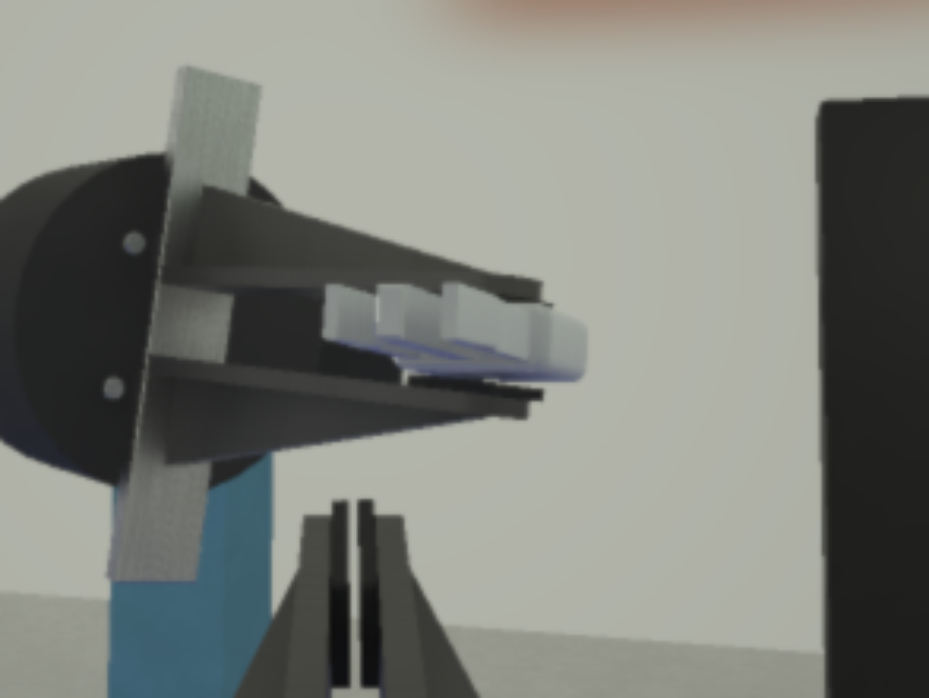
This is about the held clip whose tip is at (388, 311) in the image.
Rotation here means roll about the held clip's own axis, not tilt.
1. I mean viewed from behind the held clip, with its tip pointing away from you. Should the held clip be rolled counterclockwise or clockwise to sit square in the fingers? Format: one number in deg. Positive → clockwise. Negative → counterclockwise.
-5
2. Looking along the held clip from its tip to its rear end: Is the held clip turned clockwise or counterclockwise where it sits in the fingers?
counterclockwise
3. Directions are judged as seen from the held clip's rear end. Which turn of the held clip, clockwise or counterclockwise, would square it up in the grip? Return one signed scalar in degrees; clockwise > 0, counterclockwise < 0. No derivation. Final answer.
-5
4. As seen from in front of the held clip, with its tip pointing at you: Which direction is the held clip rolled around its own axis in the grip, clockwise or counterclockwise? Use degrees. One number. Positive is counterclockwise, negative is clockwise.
5
